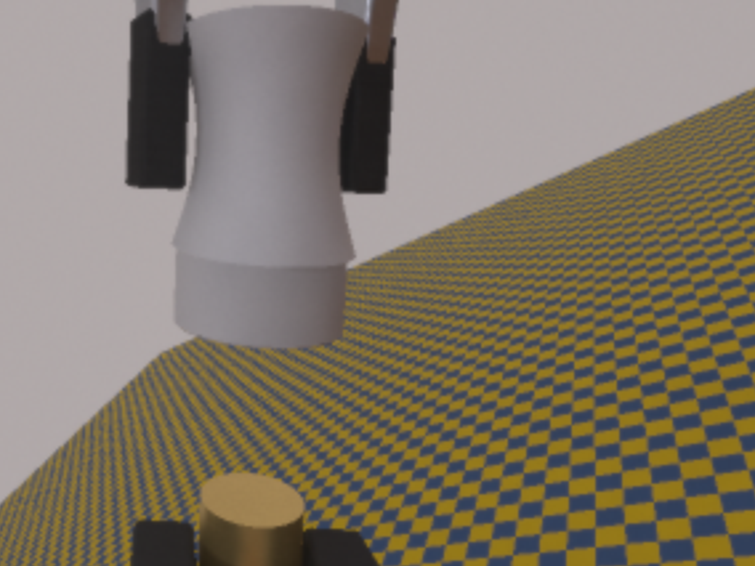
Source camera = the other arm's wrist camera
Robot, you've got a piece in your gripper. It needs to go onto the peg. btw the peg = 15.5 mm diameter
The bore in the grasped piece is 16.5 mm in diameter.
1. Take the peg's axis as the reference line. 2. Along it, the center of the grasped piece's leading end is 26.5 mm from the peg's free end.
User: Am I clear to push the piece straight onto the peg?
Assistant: Yes. It's lined up and straight, so push it straight on.
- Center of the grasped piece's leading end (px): [256, 324]
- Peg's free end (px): [251, 497]
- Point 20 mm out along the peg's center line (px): [257, 368]
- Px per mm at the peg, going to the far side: 3.4
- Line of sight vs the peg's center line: 62°
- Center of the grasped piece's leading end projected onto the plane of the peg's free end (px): [248, 497]
